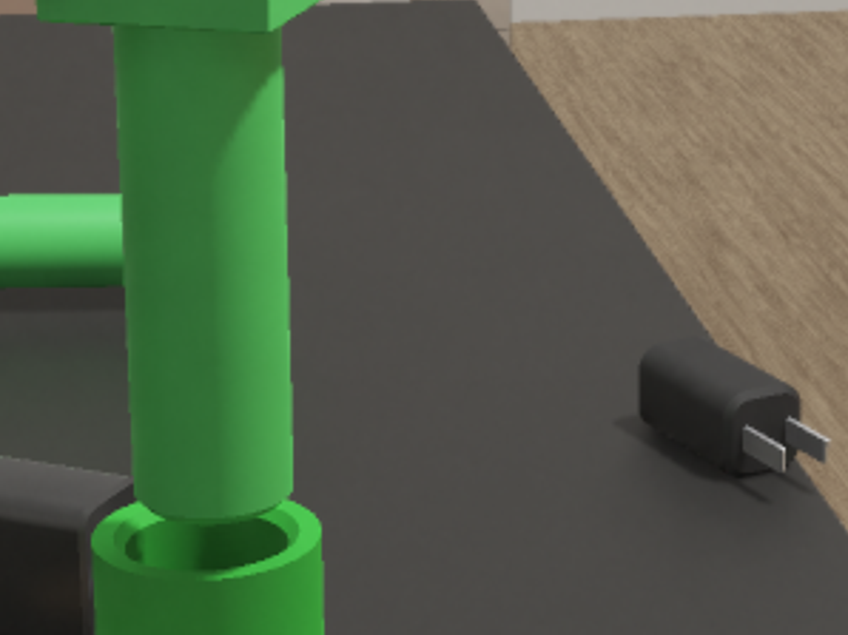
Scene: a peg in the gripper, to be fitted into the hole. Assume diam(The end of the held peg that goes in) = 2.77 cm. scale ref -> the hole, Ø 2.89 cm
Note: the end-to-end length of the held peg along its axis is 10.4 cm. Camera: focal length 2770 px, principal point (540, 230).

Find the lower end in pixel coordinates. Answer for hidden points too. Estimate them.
(214, 498)

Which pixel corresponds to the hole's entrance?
(206, 533)

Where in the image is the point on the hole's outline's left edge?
(124, 537)

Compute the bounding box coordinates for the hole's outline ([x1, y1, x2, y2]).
[124, 502, 288, 566]

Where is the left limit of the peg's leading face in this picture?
(145, 501)

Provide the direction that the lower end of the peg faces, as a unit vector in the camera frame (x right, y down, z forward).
[0.00, 0.96, 0.29]

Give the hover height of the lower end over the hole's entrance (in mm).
9 mm

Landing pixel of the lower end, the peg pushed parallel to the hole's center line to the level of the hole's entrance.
(216, 546)

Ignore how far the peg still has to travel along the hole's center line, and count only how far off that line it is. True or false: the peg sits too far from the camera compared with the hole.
False
